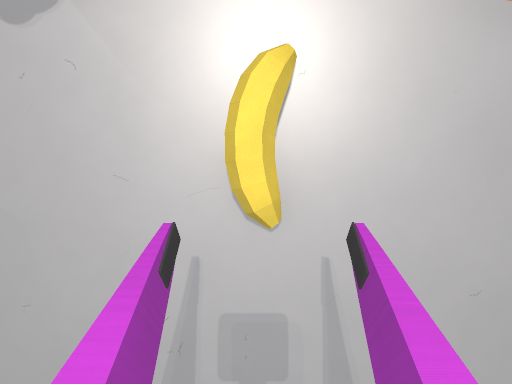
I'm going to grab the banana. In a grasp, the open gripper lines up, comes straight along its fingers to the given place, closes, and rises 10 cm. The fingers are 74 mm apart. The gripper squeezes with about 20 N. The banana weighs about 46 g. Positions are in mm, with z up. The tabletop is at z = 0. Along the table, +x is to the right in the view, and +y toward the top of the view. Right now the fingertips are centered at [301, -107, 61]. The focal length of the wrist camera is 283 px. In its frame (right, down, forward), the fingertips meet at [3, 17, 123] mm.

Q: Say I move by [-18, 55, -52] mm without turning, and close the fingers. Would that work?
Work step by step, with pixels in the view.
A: Open fingertips: [171, 123] and [293, 122]
Their height above the table: 9 mm
Way in: clear.
The fingers overlap it by 27 mm from their tips.
Width at the pads: 30 mm
Once gripped, the pads press on it about 5° from head-on.
Weight: about 46 g
Center of mass: [257, 135]
The pads can hold that.
Answer: Yes

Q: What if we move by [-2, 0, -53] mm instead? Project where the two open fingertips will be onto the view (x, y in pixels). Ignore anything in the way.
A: [199, 213] and [318, 213]

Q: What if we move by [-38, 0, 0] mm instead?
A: [93, 230] and [261, 230]

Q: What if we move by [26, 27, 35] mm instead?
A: [227, 168] and [473, 167]
